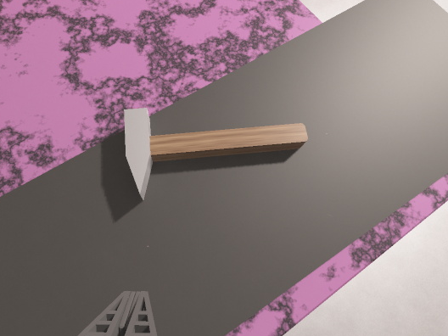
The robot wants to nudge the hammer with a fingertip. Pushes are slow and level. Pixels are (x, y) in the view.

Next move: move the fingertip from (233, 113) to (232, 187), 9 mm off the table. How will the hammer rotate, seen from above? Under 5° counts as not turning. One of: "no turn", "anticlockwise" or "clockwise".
clockwise

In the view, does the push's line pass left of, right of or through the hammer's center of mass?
Right of it

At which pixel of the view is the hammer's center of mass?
(148, 145)

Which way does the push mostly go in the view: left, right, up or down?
down
